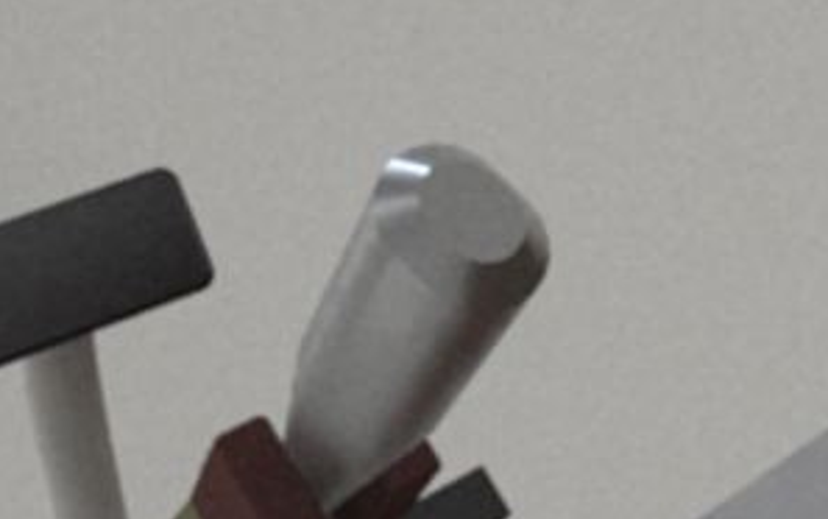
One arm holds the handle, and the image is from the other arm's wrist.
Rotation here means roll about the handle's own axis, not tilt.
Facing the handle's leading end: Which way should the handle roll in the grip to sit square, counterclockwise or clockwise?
clockwise
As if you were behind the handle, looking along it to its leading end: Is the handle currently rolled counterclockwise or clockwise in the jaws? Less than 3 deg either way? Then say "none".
clockwise
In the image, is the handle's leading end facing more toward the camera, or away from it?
toward
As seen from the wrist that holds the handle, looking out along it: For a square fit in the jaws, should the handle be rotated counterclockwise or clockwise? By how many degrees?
counterclockwise, 15.5 deg
